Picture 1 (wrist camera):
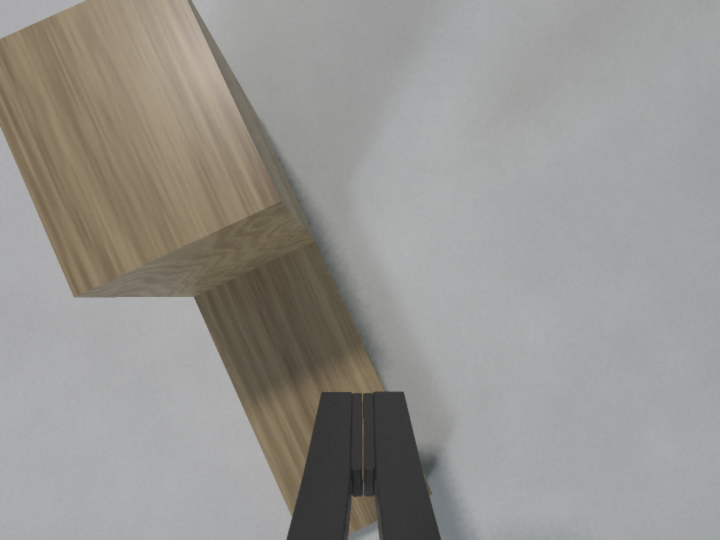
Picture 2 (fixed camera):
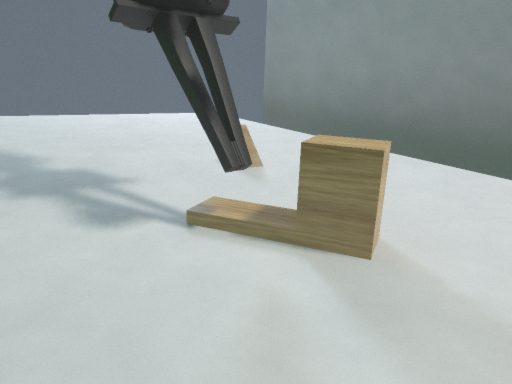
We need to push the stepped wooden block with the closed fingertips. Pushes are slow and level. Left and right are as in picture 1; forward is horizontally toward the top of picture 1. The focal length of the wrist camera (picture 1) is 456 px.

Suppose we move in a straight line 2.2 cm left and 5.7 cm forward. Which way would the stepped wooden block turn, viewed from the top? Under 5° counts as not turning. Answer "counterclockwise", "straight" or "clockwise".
counterclockwise

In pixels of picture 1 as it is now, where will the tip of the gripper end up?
[269, 157]

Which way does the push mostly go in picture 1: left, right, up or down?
up

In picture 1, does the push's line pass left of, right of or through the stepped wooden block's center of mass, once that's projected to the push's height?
Right of it

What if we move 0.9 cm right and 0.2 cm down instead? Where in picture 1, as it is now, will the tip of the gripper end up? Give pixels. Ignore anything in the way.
[400, 404]
